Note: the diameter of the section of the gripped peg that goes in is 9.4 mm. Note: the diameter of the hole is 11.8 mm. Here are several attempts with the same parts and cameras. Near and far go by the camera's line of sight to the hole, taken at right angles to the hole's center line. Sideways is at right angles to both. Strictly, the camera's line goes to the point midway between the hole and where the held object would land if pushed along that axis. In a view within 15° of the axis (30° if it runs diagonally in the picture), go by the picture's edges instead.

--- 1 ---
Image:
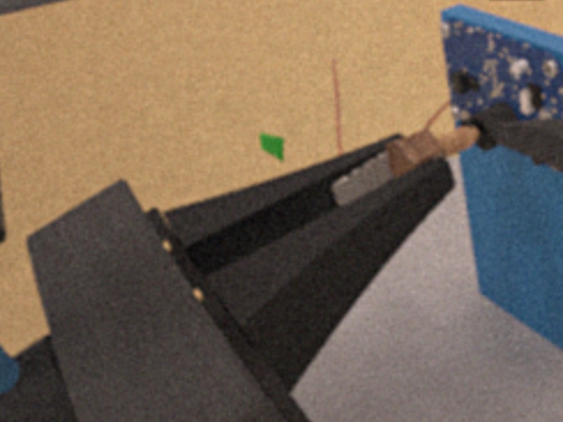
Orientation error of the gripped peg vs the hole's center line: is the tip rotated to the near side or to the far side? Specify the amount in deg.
far side, 2°
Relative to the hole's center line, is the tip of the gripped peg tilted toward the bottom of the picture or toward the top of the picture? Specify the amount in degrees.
down, 2°
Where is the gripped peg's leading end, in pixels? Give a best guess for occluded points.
[475, 132]

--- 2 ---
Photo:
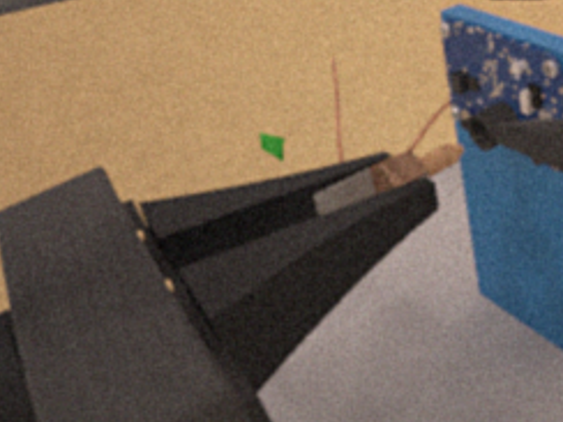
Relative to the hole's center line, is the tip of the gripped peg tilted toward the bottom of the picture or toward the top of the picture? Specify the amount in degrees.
up, 1°
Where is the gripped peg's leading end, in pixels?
[460, 147]

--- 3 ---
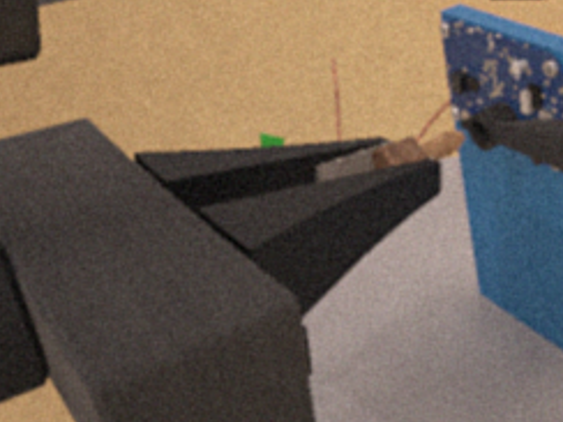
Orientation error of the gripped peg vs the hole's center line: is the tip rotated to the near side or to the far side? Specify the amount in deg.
0°
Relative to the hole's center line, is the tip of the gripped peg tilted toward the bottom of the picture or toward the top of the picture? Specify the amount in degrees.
0°
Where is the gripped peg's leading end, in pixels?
[461, 136]

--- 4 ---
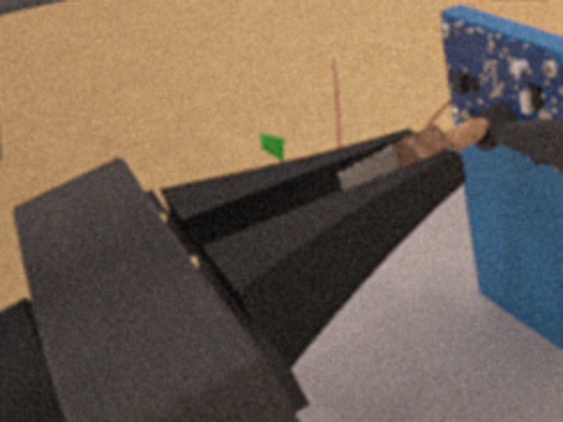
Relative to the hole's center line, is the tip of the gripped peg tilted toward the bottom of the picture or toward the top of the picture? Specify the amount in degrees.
up, 1°
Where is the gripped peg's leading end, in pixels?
[485, 123]

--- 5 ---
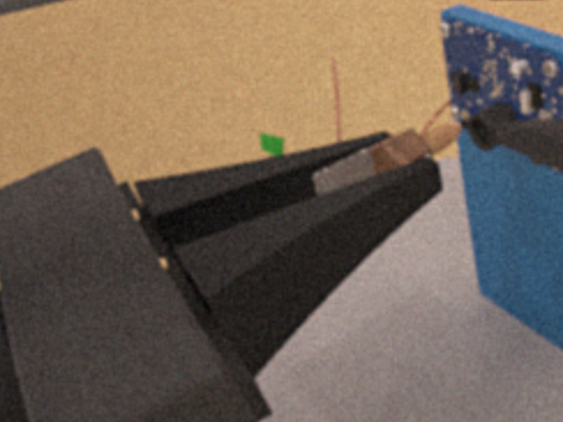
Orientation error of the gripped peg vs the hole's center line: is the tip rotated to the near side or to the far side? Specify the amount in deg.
far side, 6°
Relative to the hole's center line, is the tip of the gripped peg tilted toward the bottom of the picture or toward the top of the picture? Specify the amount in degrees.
up, 4°
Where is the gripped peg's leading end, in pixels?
[457, 126]

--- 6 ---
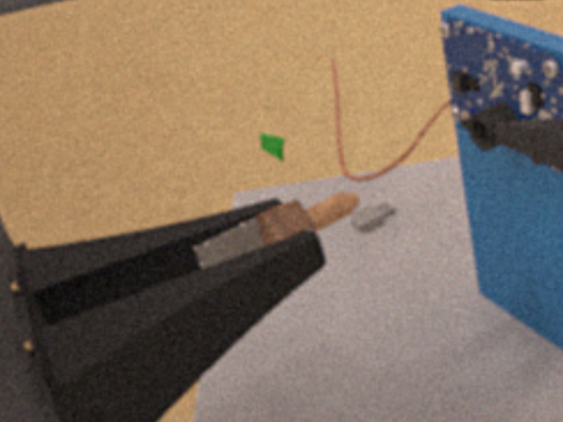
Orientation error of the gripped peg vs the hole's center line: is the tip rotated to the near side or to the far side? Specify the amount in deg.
0°
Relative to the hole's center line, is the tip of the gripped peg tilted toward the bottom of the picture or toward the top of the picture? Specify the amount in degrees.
0°
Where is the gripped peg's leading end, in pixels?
[357, 196]

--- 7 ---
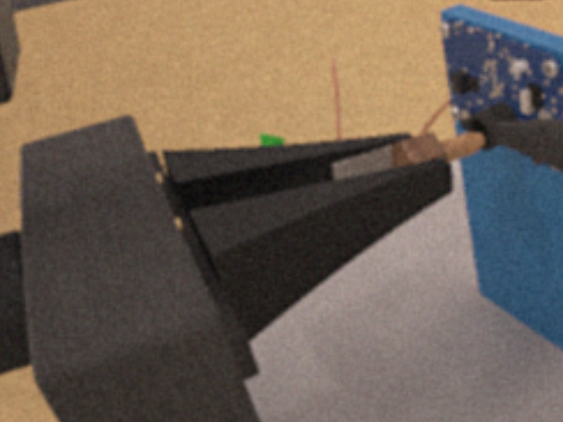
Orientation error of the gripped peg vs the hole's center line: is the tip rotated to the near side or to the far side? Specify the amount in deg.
near side, 1°
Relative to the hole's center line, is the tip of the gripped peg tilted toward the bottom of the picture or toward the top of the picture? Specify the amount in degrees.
down, 7°
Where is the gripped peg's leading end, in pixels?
[482, 139]

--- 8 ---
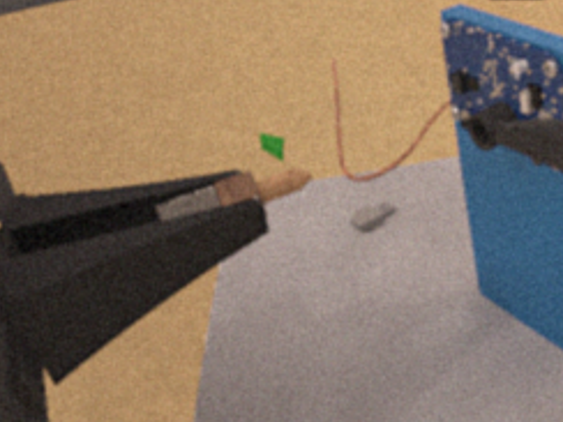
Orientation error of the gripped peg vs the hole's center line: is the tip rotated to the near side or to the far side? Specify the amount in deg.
near side, 6°
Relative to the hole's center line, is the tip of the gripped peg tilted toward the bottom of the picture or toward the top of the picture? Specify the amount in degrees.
down, 5°
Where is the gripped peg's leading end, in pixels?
[309, 174]
